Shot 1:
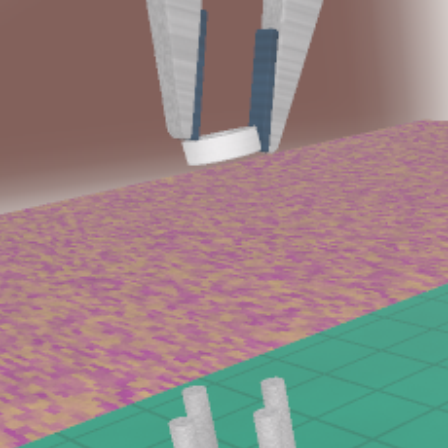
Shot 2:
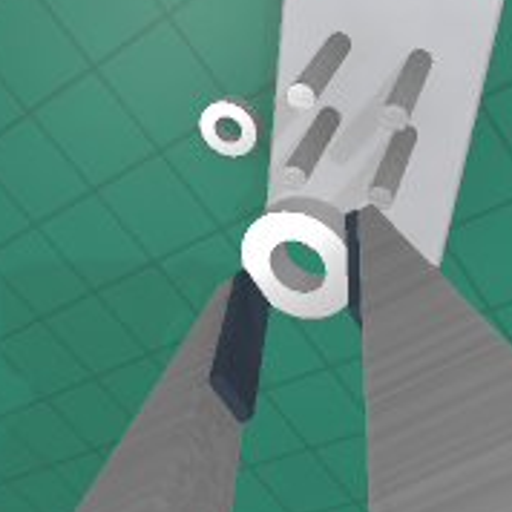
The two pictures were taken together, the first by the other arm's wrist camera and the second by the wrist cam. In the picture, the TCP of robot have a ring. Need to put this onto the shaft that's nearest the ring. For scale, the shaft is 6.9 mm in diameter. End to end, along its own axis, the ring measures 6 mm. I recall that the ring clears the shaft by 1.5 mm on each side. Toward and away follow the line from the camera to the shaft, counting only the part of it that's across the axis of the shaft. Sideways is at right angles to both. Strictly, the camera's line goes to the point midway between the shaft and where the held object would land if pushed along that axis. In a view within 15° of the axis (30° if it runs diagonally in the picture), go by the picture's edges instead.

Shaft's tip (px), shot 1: (272, 381)
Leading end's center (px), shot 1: (225, 157)
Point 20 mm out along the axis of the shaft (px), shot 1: (260, 316)
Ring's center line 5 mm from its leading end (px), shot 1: (220, 138)
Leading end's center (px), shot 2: (311, 248)
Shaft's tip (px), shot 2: (393, 118)
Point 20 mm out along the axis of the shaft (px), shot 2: (376, 157)
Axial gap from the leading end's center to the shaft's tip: 64 mm
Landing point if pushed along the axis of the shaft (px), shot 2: (386, 97)
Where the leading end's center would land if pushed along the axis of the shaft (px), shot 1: (264, 376)
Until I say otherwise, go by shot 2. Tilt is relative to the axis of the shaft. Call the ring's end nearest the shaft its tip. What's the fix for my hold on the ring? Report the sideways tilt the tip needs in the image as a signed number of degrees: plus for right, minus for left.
-6°
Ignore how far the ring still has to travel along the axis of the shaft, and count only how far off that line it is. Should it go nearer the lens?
No
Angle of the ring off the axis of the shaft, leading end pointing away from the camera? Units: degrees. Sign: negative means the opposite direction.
1
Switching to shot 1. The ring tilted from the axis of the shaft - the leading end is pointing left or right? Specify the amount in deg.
Right, 5°
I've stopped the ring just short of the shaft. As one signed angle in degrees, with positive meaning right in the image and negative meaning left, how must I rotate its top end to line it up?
5°
